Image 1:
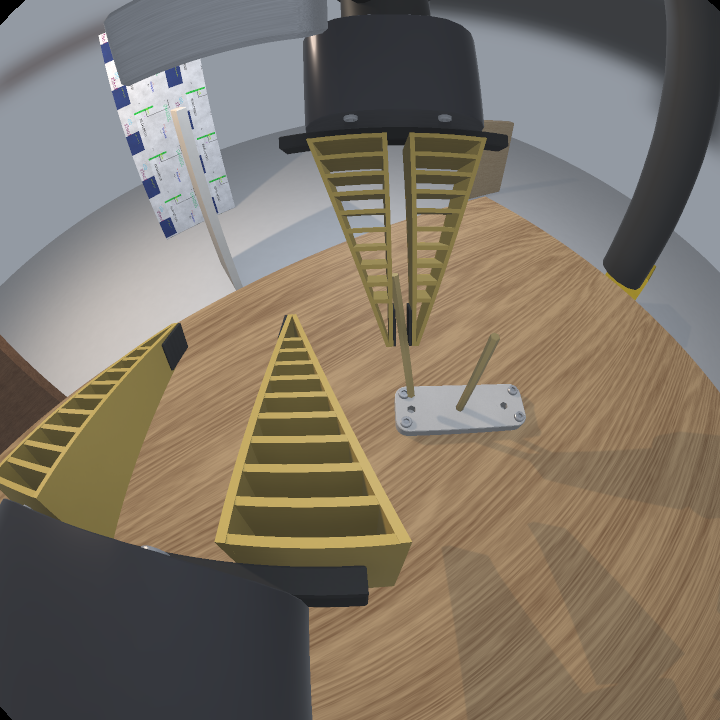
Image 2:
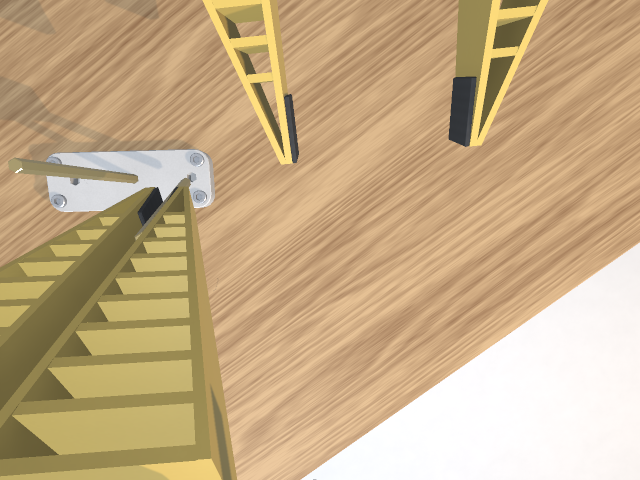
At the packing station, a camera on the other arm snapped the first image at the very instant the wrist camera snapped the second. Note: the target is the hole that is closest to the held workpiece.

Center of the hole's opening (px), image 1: (411, 409)
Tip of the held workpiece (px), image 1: (411, 395)
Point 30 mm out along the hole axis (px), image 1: (418, 382)
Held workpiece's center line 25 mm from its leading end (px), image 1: (406, 360)
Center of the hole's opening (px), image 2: (191, 177)
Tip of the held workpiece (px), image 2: (186, 182)
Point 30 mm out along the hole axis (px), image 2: (165, 172)
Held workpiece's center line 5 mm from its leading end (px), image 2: (184, 184)
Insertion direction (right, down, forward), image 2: [-0.03, -0.13, 0.99]
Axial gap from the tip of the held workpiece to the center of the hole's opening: 11 mm
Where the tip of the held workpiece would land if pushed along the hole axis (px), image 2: (194, 183)
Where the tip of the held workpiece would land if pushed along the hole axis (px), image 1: (409, 404)

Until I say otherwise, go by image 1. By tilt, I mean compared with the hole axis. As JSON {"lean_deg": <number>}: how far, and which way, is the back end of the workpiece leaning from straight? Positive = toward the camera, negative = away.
{"lean_deg": -13}

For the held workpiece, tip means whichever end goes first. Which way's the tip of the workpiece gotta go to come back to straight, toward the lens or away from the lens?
Away

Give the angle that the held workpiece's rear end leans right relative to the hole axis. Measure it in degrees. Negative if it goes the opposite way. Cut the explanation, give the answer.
-14

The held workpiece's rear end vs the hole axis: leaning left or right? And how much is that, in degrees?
14° left

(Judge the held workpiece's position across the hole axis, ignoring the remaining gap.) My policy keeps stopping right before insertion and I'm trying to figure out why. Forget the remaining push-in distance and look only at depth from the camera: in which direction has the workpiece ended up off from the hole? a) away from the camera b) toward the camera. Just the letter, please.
a

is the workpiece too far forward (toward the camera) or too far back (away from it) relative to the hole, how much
too far back, 3 mm
